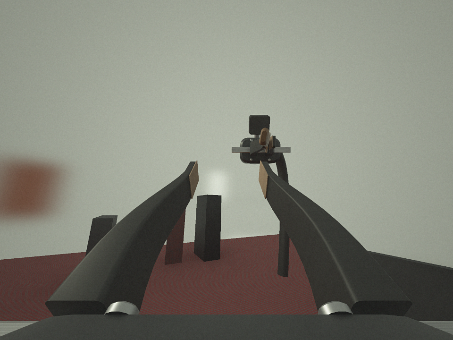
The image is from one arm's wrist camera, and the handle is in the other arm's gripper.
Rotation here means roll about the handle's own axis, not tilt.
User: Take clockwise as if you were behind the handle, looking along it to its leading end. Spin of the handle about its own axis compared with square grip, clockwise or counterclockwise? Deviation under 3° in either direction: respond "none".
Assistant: Counterclockwise
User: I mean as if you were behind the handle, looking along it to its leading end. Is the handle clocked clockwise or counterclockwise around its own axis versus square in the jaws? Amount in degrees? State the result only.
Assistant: Counterclockwise, 11°
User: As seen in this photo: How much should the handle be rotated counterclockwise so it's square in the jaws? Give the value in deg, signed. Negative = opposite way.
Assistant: 11
